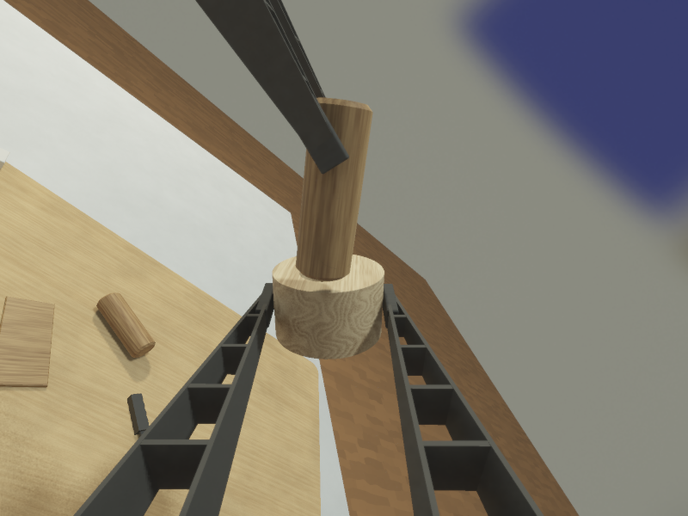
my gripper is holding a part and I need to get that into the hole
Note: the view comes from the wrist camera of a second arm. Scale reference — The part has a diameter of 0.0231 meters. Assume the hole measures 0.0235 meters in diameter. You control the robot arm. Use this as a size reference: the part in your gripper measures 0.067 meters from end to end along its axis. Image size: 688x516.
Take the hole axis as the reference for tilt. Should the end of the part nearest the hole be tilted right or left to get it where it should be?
right

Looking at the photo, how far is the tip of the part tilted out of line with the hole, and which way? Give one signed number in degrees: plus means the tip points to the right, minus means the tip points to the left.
-7°

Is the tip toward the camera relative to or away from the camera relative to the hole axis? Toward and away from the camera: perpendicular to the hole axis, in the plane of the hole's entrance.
Toward

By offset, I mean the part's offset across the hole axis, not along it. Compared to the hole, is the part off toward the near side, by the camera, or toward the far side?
Toward the near side, 22.6 mm.

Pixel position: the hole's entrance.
x=323, y=272

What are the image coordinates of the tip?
x=322, y=272

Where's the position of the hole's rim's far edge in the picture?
x=323, y=264

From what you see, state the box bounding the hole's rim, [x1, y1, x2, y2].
[299, 264, 347, 281]

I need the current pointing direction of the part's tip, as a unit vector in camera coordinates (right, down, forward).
[-0.13, 0.94, 0.31]

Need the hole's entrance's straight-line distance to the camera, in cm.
17.5 cm

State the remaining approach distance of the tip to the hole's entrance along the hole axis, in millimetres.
9.0 mm

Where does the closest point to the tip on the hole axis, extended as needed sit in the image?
x=323, y=255

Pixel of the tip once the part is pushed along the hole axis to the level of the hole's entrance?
x=322, y=291
